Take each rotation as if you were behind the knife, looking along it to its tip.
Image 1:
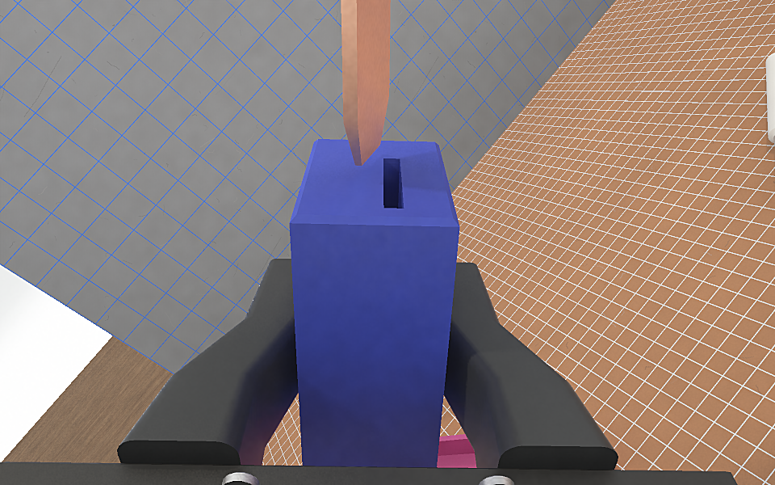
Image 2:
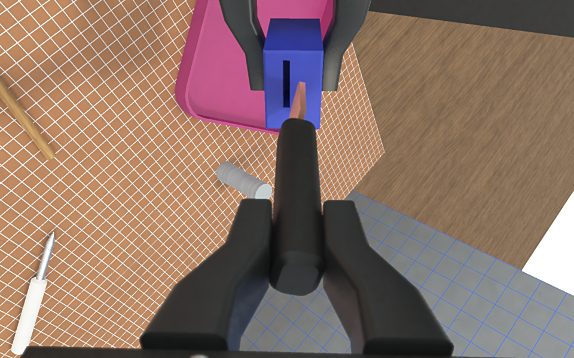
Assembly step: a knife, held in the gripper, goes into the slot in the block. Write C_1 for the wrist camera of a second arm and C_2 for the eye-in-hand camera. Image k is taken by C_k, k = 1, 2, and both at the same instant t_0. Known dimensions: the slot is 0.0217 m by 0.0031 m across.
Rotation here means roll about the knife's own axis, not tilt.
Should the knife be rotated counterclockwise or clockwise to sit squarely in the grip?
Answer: counterclockwise
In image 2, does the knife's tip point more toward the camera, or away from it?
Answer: away
